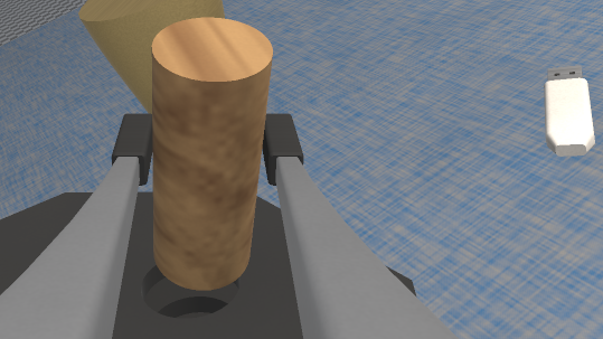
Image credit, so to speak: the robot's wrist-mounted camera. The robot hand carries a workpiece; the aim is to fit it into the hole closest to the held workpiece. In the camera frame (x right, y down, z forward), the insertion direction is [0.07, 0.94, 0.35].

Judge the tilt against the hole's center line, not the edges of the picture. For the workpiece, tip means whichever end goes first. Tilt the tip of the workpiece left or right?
Right
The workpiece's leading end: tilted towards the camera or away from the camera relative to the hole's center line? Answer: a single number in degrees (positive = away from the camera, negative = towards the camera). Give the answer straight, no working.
14.1
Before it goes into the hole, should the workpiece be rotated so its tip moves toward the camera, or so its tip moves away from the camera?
It should be rotated so its tip moves toward the camera.
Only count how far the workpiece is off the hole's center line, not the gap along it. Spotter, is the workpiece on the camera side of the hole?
No
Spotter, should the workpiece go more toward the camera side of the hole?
Yes
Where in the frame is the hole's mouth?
[190, 283]
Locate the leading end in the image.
[201, 250]
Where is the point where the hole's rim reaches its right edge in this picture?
[239, 278]
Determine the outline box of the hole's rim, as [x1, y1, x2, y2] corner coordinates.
[140, 253, 239, 318]
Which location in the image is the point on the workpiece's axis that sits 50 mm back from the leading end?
[209, 95]
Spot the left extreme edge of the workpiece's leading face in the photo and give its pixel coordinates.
[153, 252]
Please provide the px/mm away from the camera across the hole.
2.5
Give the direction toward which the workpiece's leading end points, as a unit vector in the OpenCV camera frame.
[-0.04, 0.83, 0.56]
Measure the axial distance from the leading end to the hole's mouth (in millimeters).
6.2 mm
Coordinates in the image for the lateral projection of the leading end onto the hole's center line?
[188, 263]
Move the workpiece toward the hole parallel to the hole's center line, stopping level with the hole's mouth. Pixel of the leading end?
[203, 270]
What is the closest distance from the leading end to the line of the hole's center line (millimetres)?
6.2 mm
